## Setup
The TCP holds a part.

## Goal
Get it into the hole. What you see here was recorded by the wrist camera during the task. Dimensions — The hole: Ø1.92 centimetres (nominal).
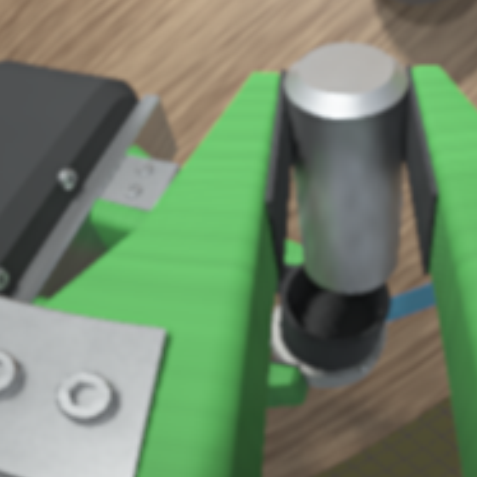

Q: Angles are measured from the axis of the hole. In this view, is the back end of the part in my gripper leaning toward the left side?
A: Yes

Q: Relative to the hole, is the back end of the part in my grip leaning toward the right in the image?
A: No

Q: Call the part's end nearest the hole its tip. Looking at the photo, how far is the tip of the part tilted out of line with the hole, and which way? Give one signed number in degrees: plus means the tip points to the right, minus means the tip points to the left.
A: 7°

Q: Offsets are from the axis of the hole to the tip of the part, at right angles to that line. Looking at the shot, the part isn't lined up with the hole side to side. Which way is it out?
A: Right

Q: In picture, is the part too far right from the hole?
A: Yes

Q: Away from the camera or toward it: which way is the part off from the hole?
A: away

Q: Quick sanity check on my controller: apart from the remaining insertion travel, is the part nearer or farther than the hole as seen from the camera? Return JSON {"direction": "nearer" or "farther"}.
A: {"direction": "farther"}

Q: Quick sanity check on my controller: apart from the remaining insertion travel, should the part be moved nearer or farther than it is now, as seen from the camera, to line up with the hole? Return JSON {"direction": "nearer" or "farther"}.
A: {"direction": "nearer"}

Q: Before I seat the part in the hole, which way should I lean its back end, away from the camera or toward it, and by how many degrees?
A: Toward the camera, by 5 degrees.

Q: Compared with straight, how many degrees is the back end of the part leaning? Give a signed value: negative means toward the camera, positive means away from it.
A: +5°
